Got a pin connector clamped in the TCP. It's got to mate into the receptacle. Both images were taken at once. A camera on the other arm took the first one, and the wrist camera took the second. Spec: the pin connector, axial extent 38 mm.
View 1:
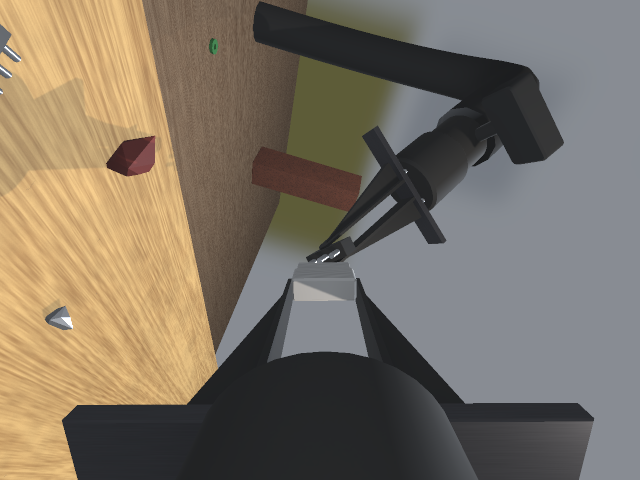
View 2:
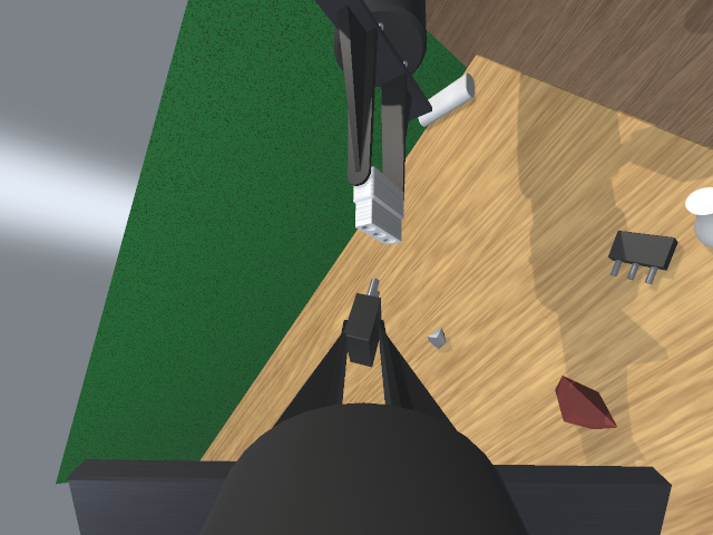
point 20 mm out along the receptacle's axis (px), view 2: (379, 267)
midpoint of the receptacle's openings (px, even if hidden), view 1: (323, 270)
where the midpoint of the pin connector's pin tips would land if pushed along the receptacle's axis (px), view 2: (376, 237)
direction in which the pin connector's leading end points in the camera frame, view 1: [-0.41, 0.21, -0.89]
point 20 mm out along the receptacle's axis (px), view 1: (323, 261)

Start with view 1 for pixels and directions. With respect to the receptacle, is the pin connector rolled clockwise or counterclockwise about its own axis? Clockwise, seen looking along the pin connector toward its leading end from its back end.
clockwise

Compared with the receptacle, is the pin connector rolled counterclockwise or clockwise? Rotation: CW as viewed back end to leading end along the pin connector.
clockwise
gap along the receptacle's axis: 33.5 mm
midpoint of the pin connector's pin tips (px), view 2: (376, 292)

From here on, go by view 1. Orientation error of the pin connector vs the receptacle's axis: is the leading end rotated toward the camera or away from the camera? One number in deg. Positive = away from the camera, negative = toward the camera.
0

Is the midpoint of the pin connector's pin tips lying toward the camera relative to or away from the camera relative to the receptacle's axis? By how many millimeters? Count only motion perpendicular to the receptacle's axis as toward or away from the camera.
away, 4.3 mm

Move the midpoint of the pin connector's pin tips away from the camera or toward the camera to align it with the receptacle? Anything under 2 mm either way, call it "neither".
toward
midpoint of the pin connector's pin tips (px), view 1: (319, 261)
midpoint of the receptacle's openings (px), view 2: (379, 234)
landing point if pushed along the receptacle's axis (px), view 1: (318, 275)
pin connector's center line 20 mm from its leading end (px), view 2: (367, 322)

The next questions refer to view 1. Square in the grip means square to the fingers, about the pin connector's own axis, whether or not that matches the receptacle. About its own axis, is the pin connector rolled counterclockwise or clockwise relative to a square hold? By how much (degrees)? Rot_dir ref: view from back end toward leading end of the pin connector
counterclockwise, 4 deg
